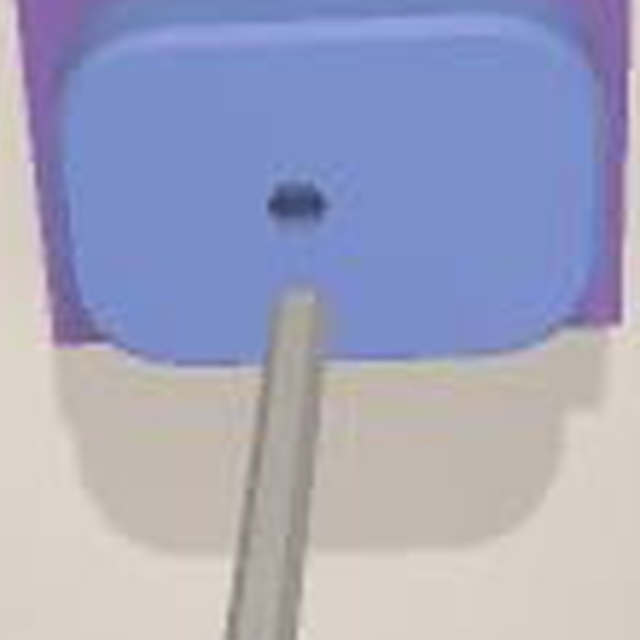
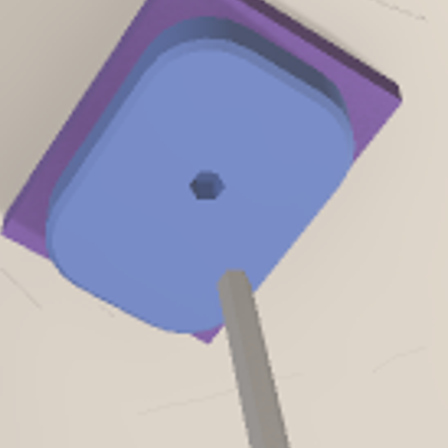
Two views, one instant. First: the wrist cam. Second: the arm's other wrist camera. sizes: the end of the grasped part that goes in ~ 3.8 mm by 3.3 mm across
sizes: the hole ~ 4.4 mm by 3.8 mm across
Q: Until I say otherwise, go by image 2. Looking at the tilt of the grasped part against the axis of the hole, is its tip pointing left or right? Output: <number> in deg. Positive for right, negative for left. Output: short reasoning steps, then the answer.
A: Tip at (233, 281)
20 mm back along its center line: (256, 385)
If it were straight, that would be at (240, 389)
The difference has a component of 15.7 px right
At about 10.02 px/mm, that's 15.7 / 10.02 = 1.6 mm
Its tail end leans asin(1.6 / 20) = 5° that way, so its tip points left
Final answer: -5
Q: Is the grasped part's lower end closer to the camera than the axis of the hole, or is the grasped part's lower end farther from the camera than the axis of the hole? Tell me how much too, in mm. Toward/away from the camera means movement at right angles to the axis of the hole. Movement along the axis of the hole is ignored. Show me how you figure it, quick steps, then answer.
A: Image 2: tip at (233, 281), hole at (207, 186)
Image 1: tip at (300, 310), hole at (297, 206)
Let g be the gap along the axis, d the offset away from image 2's camera, and s the offset to the right in image 2
s ≈ 2.4 mm
In image 2 it looks 10.8 mm out along the axis: 0.48 g + 0.88 d - 0.01 s = 10.8
In image 1 it looks 6.6 mm out along the axis: 0.52 g - 0.54 d - 0.67 s = 6.6
Solving: g = 18.2 mm, d = 2.4 mm
Final answer: 2.4 mm farther
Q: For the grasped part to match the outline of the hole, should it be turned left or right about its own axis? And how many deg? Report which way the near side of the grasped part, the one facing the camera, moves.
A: 0°
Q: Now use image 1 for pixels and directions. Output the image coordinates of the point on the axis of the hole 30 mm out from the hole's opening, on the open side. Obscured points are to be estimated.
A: (296, 462)
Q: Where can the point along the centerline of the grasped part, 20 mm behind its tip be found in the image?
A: (279, 488)
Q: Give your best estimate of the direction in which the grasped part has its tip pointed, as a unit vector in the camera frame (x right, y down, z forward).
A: [0.10, -0.51, 0.86]
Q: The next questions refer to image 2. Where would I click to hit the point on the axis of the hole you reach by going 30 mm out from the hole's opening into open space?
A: (213, 324)
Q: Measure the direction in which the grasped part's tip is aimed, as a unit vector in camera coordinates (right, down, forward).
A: [-0.07, -0.54, 0.84]
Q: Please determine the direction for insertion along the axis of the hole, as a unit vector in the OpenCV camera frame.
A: [0.01, -0.56, 0.83]
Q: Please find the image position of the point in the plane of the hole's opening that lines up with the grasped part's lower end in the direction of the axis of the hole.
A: (228, 201)
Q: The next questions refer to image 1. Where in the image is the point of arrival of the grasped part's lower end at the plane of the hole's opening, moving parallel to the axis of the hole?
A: (300, 165)
